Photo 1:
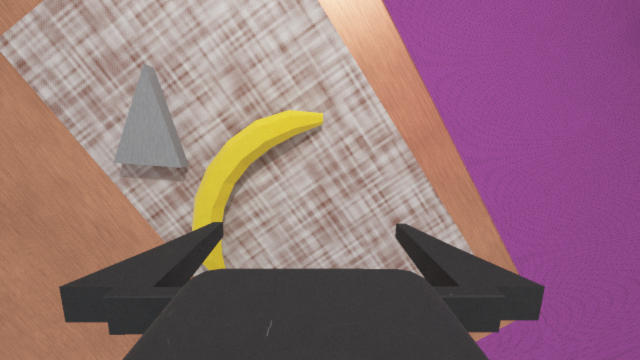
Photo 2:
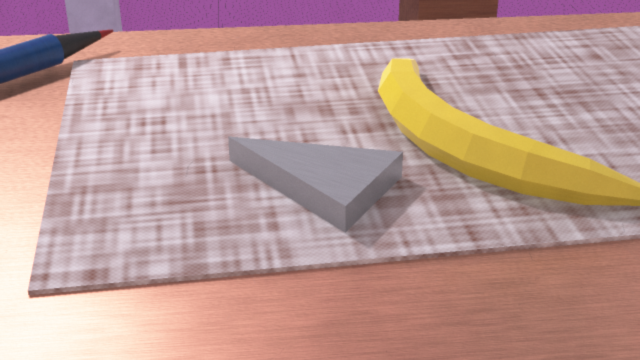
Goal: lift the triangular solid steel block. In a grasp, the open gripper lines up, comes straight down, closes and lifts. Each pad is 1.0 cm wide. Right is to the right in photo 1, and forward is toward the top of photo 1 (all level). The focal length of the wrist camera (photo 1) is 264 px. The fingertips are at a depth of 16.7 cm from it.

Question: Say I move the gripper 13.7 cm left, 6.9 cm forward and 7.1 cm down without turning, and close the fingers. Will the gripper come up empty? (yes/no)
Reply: no

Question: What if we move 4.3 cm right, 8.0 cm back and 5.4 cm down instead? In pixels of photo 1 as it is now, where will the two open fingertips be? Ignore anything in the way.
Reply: (298, 291) and (419, 291)

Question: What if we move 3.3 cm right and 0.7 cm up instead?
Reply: (274, 232) and (452, 233)

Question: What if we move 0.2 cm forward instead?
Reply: (222, 225) and (395, 226)

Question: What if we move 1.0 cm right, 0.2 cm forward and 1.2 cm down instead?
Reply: (244, 219) and (404, 220)

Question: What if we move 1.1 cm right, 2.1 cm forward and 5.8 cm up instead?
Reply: (200, 231) and (468, 232)

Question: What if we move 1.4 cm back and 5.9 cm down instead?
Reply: (247, 219) and (373, 220)

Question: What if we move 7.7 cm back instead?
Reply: (230, 336) and (389, 335)

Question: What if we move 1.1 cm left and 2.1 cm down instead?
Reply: (217, 217) and (371, 219)
